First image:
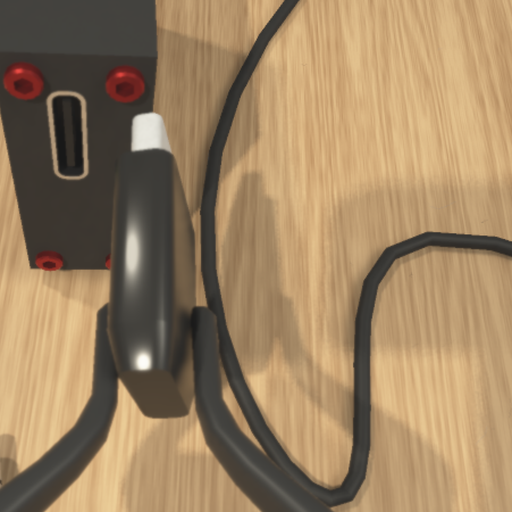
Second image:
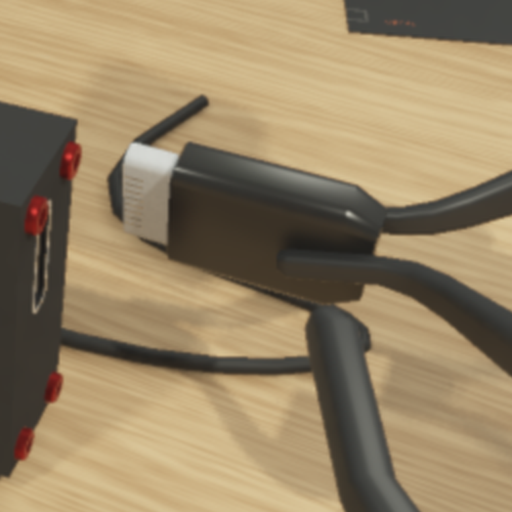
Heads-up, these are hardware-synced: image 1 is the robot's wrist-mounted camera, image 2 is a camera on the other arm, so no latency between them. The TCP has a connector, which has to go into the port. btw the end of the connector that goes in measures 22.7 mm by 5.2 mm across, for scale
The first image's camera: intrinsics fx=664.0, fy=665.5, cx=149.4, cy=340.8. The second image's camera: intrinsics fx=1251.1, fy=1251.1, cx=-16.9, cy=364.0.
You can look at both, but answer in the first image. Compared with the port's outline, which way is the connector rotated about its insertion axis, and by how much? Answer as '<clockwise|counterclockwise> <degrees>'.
counterclockwise 15

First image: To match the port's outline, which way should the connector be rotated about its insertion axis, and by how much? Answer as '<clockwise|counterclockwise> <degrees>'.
clockwise 15

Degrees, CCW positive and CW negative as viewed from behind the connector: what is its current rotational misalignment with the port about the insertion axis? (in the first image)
15°

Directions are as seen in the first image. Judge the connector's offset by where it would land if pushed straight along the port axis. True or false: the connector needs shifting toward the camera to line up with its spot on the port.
False

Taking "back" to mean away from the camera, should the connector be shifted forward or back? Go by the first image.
back

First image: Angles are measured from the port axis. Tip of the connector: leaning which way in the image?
Right

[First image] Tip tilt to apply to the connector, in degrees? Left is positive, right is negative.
+2°

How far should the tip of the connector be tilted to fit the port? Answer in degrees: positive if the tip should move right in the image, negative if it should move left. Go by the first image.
-2°

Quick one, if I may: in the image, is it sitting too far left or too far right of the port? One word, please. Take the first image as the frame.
right

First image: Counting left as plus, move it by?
17.2 mm

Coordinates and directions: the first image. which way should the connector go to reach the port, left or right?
left

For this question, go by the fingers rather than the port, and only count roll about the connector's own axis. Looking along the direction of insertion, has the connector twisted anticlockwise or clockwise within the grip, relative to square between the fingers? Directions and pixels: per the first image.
anticlockwise
